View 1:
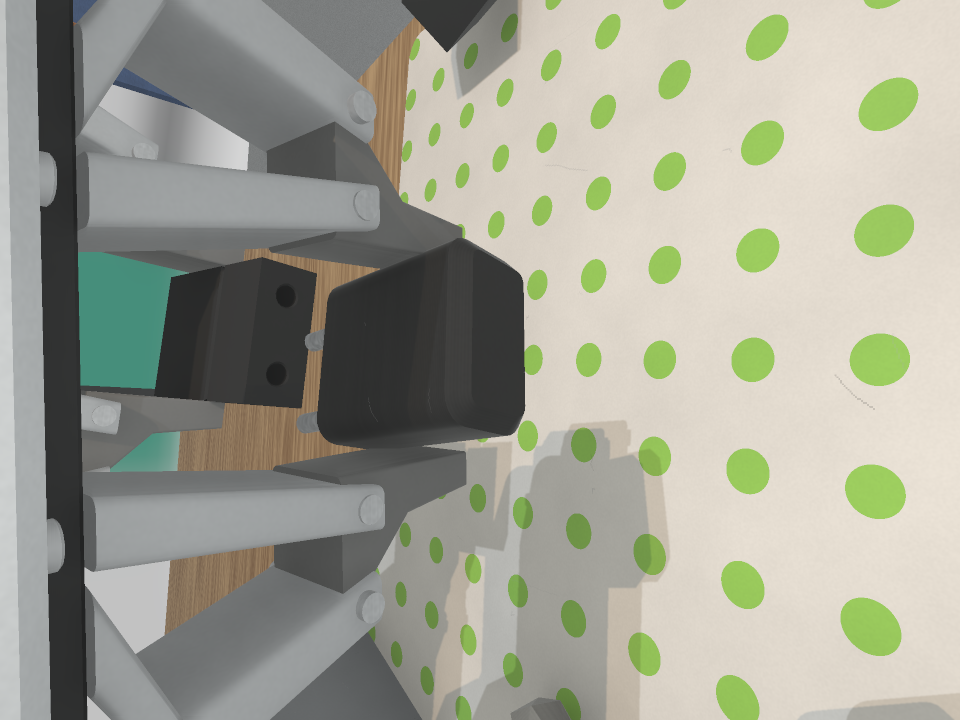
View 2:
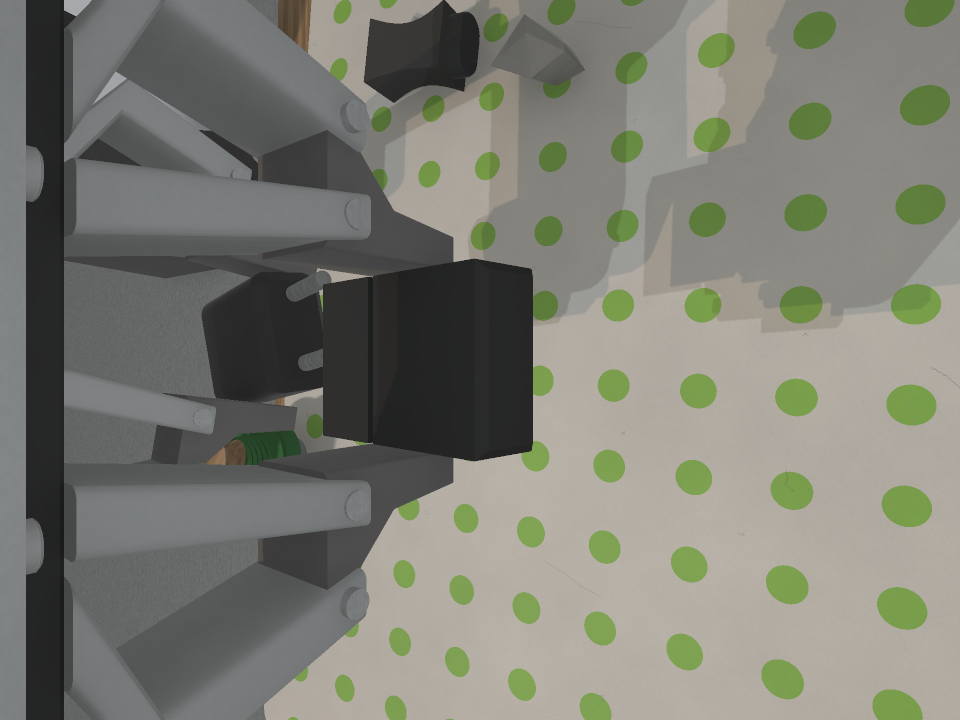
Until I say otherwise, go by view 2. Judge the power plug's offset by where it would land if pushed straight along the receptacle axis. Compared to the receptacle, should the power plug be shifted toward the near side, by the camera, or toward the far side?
Toward the near side, 2 mm.

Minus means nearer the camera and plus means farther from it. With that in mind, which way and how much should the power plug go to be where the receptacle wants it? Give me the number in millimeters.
-2 mm

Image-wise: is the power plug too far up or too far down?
Too far up

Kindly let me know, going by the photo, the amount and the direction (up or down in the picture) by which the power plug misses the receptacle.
Up, 11 mm

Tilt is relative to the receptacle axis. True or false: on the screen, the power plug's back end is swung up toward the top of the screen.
False
